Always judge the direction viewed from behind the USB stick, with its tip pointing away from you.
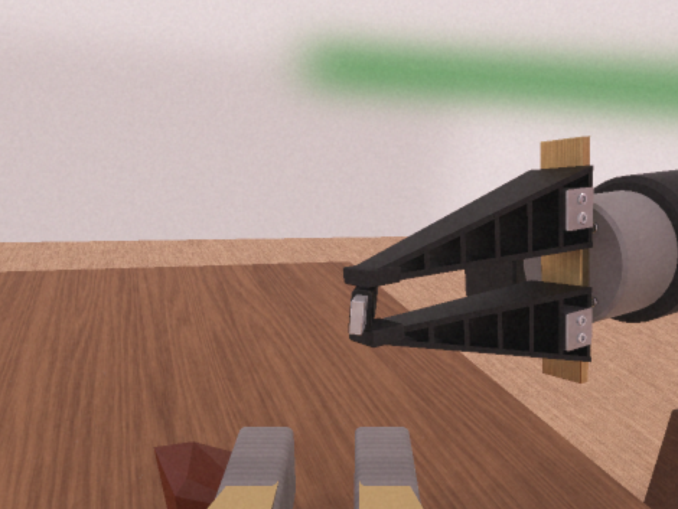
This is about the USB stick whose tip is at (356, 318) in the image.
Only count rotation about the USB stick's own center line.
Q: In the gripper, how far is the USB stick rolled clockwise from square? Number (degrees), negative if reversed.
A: -10
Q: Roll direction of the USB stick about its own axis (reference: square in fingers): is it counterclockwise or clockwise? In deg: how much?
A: counterclockwise, 10°
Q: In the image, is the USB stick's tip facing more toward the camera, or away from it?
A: toward
